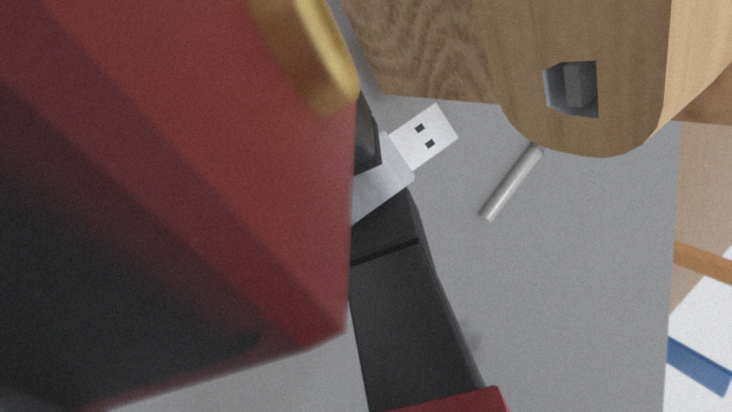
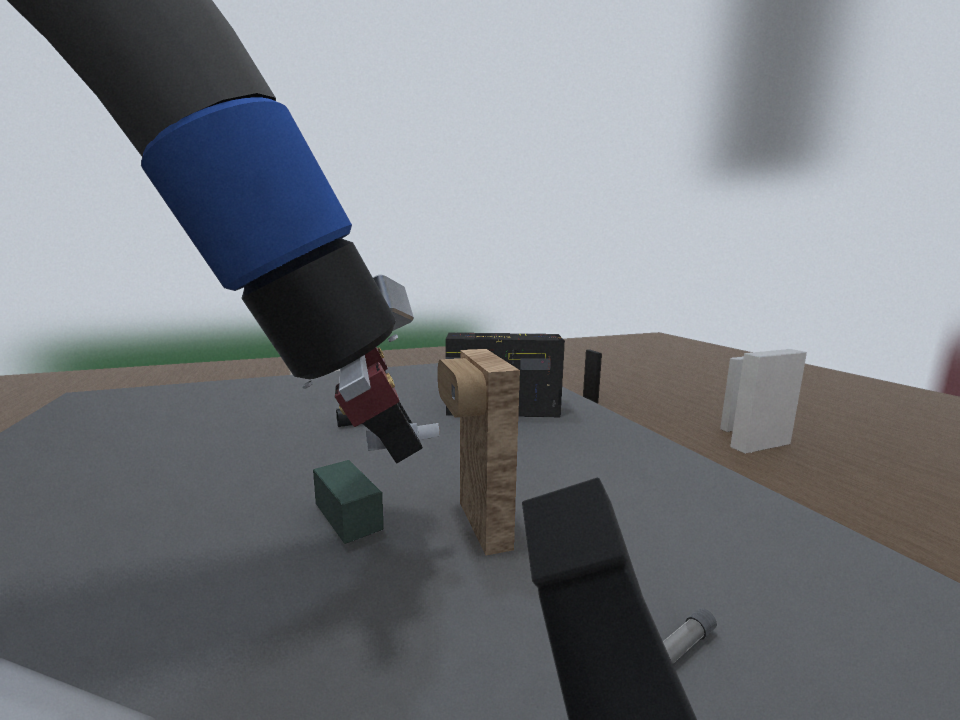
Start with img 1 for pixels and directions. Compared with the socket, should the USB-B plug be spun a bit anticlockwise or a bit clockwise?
clockwise
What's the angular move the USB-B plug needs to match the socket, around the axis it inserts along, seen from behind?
26 degrees clockwise
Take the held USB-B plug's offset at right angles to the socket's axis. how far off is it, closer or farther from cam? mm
farther, 18.8 mm
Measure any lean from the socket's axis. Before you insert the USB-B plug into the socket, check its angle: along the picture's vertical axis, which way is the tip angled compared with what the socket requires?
Down
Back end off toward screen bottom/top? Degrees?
Toward screen top, 2°
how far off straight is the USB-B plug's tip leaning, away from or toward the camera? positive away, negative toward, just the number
-2°
